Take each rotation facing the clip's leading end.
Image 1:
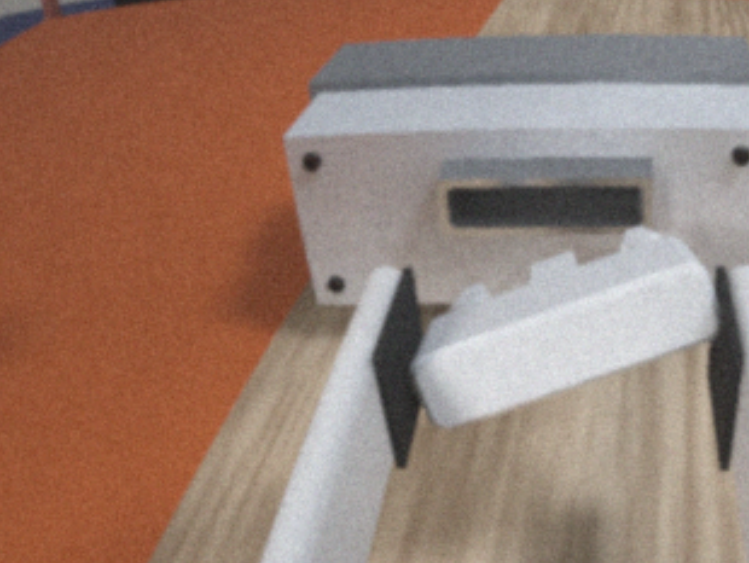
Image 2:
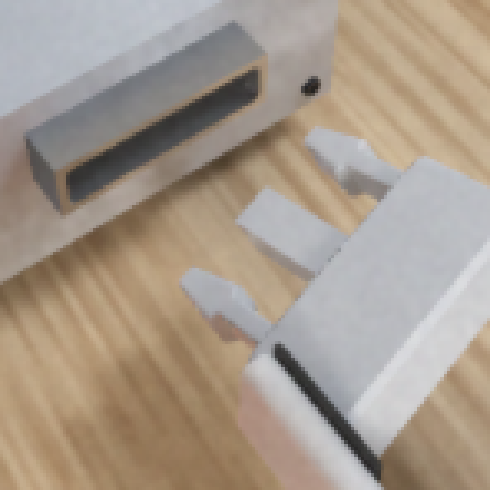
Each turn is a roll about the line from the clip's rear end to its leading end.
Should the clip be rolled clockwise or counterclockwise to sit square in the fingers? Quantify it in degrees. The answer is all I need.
Counterclockwise, 19°
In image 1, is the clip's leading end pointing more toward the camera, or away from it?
Away
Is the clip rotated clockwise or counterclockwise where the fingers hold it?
Clockwise
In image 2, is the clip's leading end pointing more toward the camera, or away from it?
Away
